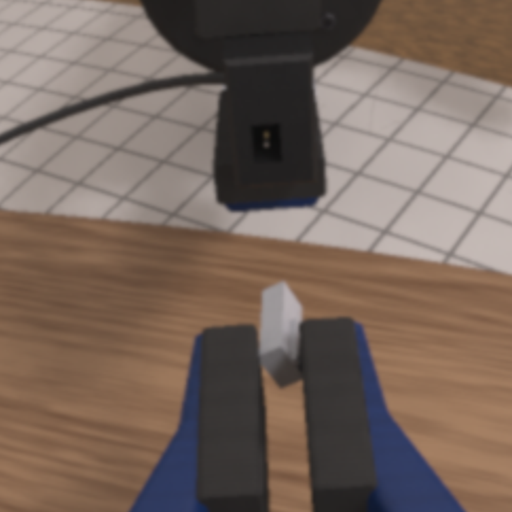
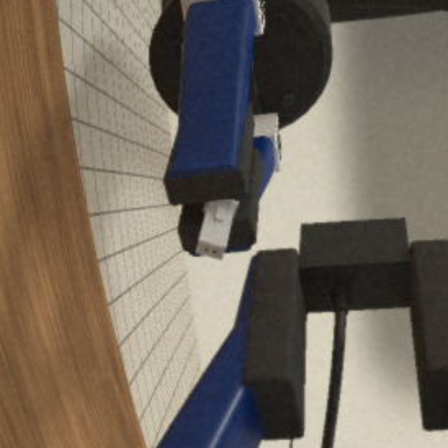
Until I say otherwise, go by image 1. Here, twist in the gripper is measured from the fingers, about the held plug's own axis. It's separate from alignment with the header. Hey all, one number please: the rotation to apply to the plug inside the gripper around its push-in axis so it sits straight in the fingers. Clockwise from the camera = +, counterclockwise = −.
26°

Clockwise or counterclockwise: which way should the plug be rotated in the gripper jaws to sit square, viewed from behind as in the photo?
Clockwise

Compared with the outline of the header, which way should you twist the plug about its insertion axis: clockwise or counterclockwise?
Twist it clockwise.

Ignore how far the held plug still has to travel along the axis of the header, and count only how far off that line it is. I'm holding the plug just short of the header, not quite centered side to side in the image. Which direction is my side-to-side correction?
Leftward.

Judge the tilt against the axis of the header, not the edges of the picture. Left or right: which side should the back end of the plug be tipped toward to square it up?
Right

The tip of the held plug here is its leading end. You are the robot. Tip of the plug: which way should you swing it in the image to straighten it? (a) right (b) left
b

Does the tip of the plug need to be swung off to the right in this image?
No.

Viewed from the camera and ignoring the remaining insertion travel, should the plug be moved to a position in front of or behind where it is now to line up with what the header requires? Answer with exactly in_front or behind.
in_front

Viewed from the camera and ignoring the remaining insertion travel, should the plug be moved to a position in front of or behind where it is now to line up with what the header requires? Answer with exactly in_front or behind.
in_front
